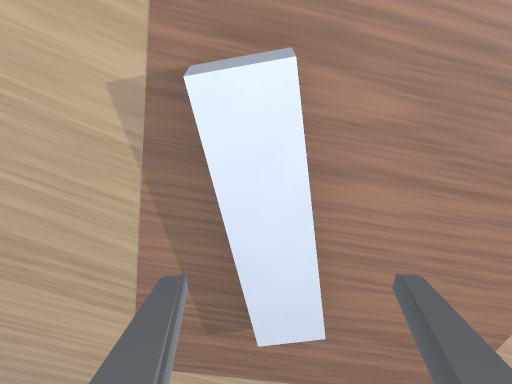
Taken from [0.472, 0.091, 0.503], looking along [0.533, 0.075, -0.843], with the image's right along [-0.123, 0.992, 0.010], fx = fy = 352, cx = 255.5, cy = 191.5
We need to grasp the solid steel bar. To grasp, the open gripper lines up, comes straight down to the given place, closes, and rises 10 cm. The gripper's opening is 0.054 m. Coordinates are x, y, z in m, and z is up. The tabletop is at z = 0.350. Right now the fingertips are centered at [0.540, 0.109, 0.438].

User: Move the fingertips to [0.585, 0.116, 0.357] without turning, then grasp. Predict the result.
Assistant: It's held firmly, and lifts cleanly.

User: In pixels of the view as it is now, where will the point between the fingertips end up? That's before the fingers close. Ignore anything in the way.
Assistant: [273, 227]
